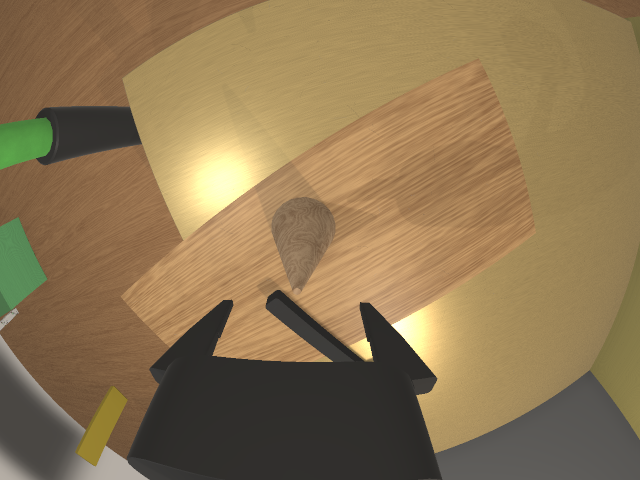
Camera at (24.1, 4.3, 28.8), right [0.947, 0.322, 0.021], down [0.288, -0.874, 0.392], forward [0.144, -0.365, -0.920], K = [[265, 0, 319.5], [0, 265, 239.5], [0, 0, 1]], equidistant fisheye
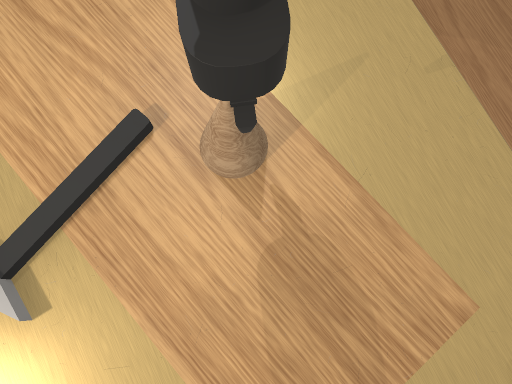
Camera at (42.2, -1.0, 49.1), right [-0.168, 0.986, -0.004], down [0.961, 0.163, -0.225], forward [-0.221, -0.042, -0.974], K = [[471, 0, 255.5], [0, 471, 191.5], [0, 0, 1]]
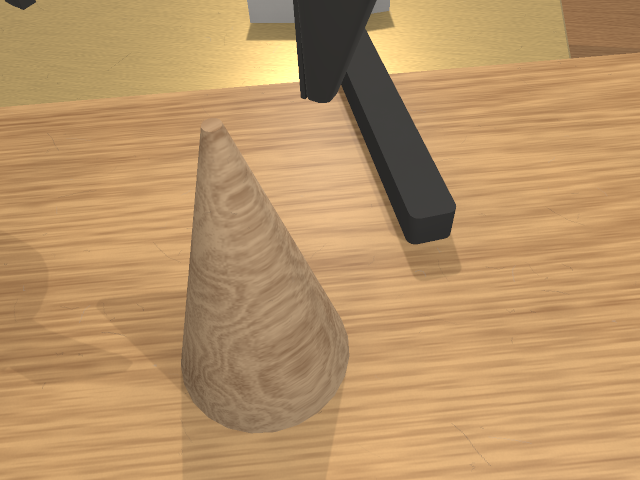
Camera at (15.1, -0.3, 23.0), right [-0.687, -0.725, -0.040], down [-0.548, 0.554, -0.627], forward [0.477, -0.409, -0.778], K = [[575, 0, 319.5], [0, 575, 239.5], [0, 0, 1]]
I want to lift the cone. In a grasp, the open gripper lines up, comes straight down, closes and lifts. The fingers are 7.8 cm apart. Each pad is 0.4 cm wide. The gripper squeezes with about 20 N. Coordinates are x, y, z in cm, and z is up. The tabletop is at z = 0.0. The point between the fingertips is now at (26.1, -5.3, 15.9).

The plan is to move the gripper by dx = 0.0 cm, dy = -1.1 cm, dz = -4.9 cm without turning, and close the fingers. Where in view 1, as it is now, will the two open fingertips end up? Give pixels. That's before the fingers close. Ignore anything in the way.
(247, 276) and (345, 277)

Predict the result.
It's held firmly, and lifts cleanly.

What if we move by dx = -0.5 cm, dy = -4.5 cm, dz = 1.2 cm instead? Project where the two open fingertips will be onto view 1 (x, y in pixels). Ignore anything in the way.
(213, 358) and (327, 365)

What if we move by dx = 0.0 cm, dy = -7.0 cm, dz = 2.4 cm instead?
(214, 391) and (322, 398)

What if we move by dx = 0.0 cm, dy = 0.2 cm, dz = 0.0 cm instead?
(233, 300) and (360, 302)

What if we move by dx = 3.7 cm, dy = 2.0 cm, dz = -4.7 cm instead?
(302, 258) and (403, 259)
